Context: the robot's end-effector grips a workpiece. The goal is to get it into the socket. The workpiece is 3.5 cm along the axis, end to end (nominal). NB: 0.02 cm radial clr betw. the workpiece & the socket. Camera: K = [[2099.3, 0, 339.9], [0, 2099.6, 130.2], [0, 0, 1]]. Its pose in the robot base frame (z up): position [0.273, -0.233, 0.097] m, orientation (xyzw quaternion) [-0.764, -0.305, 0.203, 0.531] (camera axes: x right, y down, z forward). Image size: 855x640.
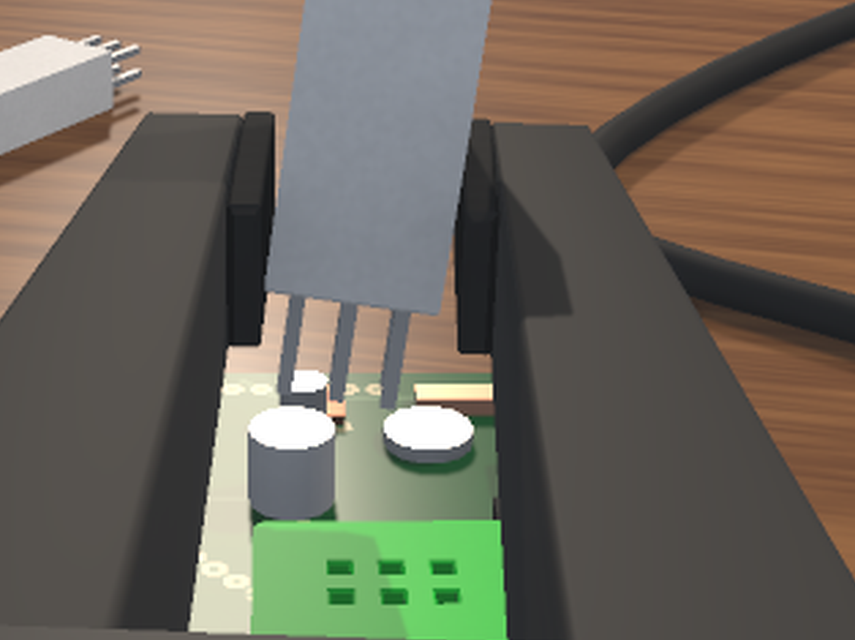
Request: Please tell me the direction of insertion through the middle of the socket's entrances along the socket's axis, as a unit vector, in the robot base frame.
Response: [0.00, 0.00, -1.00]

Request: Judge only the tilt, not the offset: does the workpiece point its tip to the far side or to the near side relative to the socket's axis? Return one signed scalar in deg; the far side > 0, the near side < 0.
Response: -5

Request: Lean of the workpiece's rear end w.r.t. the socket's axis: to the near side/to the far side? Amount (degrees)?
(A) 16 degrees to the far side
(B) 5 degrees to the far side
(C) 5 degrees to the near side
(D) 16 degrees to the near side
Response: B

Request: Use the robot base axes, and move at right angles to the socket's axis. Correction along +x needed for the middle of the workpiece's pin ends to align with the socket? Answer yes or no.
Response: yes

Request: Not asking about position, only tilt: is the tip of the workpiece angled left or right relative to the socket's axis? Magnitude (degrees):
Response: left, 7 degrees

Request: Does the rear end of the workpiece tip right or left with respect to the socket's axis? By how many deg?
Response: right, 7 degrees

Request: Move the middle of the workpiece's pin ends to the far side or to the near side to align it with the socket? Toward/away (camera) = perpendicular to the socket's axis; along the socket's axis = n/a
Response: near side

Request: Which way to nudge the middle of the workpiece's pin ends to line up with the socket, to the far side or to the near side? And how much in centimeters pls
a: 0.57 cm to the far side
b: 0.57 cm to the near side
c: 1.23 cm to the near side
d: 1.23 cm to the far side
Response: b

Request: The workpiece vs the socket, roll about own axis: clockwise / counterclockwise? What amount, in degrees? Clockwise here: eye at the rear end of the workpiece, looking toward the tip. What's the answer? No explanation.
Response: clockwise, 3 degrees

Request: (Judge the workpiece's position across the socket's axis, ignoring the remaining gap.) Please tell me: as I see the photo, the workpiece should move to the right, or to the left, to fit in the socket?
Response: To the right

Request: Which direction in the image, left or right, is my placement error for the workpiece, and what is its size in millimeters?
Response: Left, 4.1 mm

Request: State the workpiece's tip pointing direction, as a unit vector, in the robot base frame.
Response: [-0.04, -0.14, -0.99]
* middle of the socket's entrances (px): [392, 581]
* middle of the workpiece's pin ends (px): [336, 388]
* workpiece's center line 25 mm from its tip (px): [390, 32]
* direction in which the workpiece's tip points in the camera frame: [-0.14, 0.95, 0.27]

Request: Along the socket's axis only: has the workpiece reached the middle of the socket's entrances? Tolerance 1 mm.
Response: no
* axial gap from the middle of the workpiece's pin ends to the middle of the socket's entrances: 1.14 cm
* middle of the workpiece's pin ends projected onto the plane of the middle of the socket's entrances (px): [334, 534]
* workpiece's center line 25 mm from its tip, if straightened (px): [341, 37]
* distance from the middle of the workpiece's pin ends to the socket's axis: 0.70 cm
